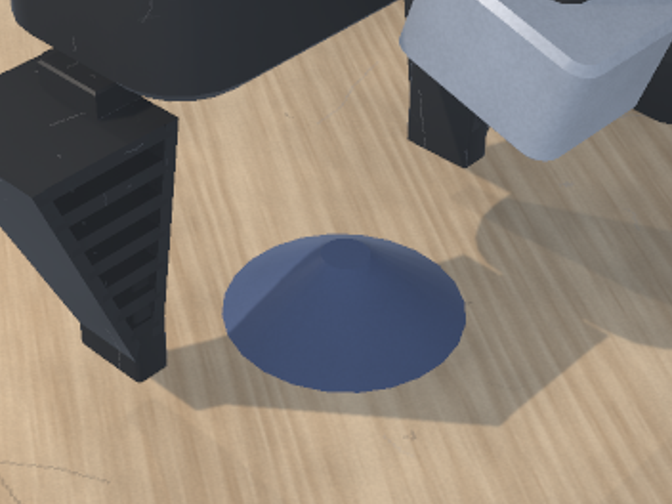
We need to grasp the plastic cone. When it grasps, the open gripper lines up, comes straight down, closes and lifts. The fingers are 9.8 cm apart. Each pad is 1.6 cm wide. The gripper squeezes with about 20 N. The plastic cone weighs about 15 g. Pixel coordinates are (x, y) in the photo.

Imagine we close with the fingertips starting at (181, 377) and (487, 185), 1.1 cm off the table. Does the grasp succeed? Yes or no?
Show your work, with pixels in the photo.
Way in: clear.
The fingers overlap it by 0.5 cm from their tips.
They meet a corner or a slope.
That's too steep for friction to hold.
Answer: No
